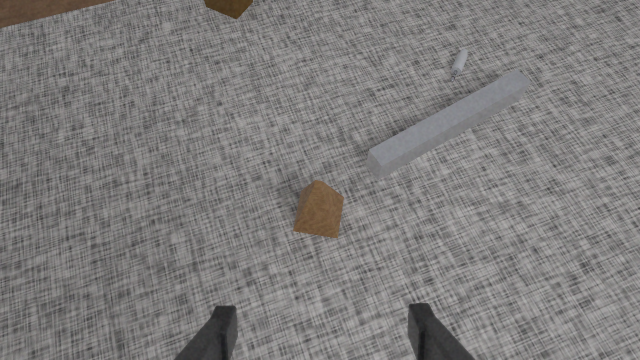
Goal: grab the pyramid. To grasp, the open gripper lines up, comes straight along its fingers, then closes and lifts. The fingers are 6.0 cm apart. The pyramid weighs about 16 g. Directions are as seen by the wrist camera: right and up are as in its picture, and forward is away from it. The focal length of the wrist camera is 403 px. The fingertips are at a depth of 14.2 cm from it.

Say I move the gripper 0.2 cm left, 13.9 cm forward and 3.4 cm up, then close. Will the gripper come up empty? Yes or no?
Yes

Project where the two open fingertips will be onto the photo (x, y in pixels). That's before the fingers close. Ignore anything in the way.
(274, 202) and (360, 201)

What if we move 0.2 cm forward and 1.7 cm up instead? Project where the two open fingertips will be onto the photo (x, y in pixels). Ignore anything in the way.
(239, 270) and (407, 268)

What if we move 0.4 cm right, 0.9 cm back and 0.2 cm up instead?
(243, 325) and (425, 323)

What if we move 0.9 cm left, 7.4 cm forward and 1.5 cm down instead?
(248, 299) and (360, 298)

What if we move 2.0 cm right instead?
(294, 321) and (464, 319)
